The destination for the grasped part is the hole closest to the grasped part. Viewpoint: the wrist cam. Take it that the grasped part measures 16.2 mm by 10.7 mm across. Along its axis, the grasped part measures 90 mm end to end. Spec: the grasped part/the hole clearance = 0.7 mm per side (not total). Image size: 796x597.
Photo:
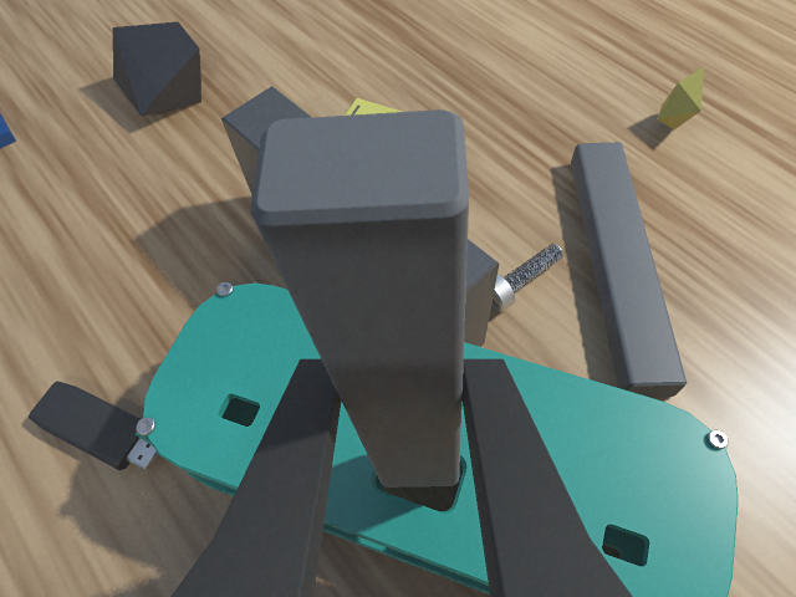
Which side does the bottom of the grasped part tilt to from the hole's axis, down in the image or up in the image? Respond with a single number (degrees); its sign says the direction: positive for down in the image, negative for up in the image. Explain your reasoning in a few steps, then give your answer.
Bottom at [419, 461]
50 mm back along its center line: [400, 365]
If it were straight, that would be at [413, 364]
The difference has a component of 0.6 px down in the image
At about 6.92 px/mm, that's 0.6 / 6.92 = 0.1 mm
Its rear end leans asin(0.1 / 50) = 0° that way
Answer: 0
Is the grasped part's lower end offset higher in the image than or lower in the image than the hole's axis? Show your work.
Bottom at [419, 461], hole at [419, 472]
Gap along the axis ≈ 6.2 mm
Pushed straight in, it lands at [419, 468]
Its miss has a component of 4.4 px up in the image
Scale that way ≈ 4.69 px/mm
Offset = 4.4 / 4.69 = 0.9 mm
Answer: Higher
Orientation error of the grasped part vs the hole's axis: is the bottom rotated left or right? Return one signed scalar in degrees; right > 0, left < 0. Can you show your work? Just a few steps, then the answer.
Bottom at [419, 461]
50 mm back along its center line: [400, 365]
If it were straight, that would be at [413, 364]
The difference has a component of 13.4 px left
At about 7.49 px/mm, that's 13.4 / 7.49 = 1.8 mm
Its rear end leans asin(1.8 / 50) = 2° that way, so its bottom points right
Answer: 2
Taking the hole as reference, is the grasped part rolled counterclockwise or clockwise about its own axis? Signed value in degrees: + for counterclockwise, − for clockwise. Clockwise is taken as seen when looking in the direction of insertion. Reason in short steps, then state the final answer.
Across its bottom, its midline runs from [383, 461] to [454, 460]
Matched to the hole, that would run from [386, 449] to [453, 472]
So it's rolled about 20° counterclockwise
Answer: 20
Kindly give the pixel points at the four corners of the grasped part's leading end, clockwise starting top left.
[384, 439], [453, 438], [455, 483], [383, 484]
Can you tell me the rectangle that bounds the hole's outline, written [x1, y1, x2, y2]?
[370, 433, 466, 514]
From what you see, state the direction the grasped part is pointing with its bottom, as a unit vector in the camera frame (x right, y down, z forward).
[0.08, 0.49, 0.87]
